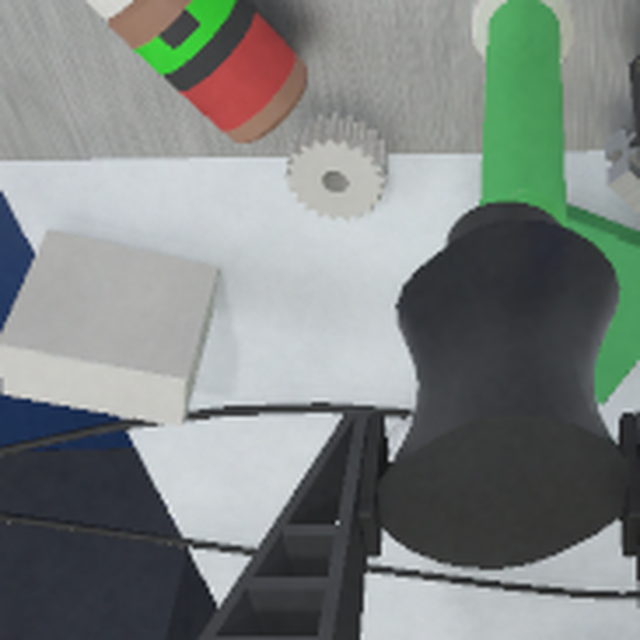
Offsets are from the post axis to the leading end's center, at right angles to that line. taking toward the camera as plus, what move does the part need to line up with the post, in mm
-3.3 mm
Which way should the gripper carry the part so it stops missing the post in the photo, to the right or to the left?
It should carry it to the right.
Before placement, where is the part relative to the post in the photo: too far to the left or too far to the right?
It's too far to the left.
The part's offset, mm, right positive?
-2.5 mm
